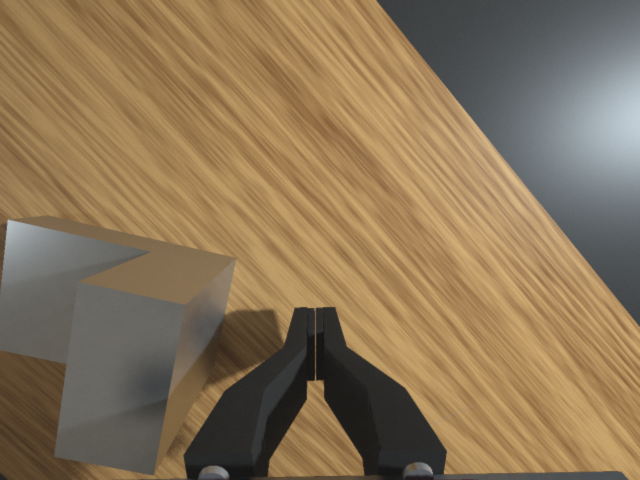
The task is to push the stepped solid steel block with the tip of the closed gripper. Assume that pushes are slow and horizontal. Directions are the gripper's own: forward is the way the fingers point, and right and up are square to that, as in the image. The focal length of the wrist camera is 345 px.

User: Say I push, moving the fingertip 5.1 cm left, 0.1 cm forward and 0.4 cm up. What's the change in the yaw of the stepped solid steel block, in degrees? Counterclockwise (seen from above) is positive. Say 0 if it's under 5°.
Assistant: 0
